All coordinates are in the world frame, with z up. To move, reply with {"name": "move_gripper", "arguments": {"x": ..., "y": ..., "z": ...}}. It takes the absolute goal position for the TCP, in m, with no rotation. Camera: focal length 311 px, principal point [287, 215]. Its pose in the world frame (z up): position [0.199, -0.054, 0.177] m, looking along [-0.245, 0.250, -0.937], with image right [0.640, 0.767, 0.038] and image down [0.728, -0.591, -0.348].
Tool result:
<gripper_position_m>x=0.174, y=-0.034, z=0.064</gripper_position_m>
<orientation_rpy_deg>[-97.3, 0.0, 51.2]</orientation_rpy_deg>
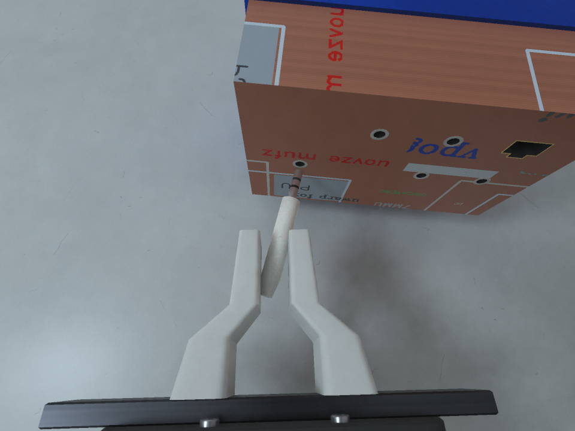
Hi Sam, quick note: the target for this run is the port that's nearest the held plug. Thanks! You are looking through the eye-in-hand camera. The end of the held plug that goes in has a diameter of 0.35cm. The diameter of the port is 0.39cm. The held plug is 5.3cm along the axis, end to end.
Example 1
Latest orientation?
[-97.3, 0.0, 51.2]
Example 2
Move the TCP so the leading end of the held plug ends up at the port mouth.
{"name": "move_gripper", "arguments": {"x": 0.173, "y": -0.033, "z": 0.066}}
